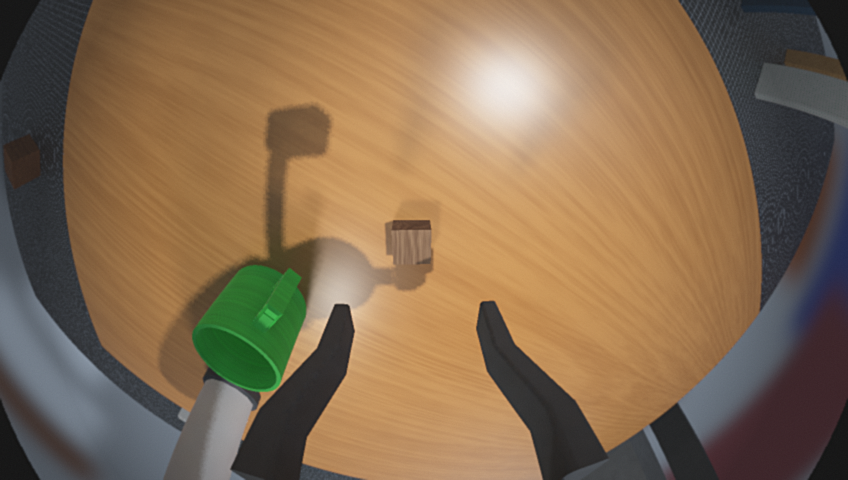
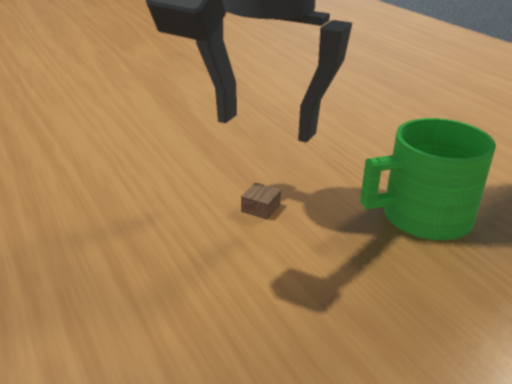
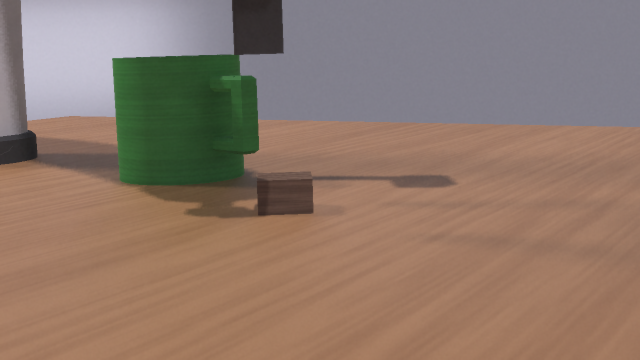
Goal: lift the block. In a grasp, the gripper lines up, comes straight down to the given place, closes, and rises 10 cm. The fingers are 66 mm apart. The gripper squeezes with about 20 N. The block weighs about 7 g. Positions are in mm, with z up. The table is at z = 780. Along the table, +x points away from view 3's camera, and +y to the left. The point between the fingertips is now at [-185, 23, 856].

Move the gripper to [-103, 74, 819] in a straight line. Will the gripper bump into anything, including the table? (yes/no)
yes
